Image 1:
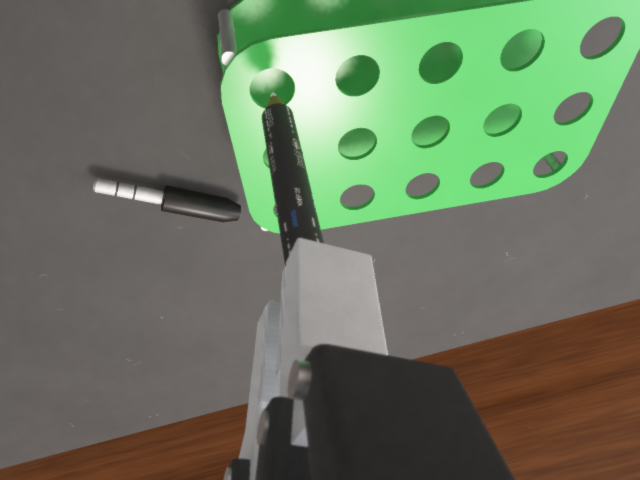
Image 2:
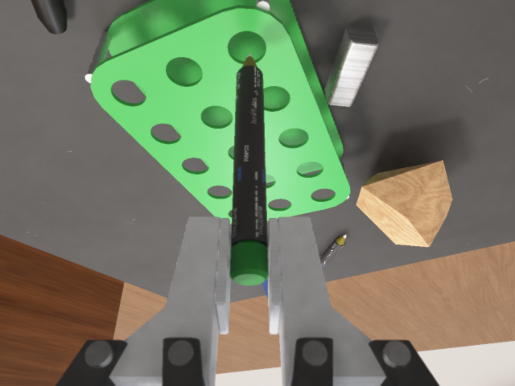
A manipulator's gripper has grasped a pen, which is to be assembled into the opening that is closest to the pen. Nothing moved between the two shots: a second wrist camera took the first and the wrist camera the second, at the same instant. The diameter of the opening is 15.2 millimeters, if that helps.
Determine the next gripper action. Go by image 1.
It's lined up and straight, so slide it straight in.
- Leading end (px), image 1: [272, 93]
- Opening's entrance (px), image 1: [272, 89]
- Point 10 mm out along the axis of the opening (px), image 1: [276, 107]
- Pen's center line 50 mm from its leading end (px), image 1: [294, 202]
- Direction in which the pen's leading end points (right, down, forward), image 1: [-0.17, -0.74, 0.65]
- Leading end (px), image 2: [249, 54]
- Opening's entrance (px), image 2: [246, 48]
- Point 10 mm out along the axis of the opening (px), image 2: [246, 65]
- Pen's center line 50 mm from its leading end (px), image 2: [249, 156]
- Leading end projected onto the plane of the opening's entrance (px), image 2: [249, 46]
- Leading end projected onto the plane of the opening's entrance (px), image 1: [271, 86]

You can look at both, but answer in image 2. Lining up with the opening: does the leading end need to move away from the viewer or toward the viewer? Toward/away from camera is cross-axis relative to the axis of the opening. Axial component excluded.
Away

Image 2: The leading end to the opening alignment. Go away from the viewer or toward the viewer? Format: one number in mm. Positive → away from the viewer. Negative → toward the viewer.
1
